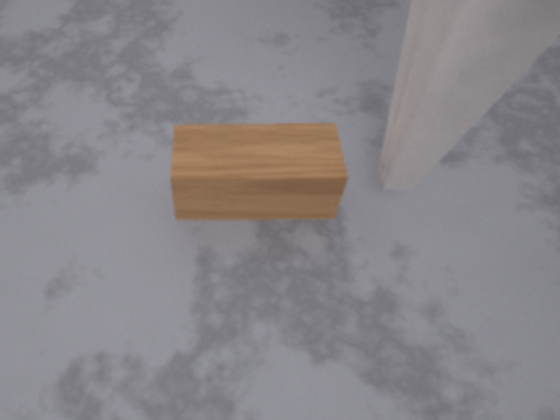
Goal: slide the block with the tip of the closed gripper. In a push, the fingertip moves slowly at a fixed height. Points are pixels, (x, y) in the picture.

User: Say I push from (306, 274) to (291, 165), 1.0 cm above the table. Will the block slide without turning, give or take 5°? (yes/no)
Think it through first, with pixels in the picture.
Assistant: In the picture, it goes mostly up.
The center of mass is at (254, 172).
The push's line passes right of the center of mass.
Pushing up, right of the center of mass, turns it counterclockwise.
Answer: no
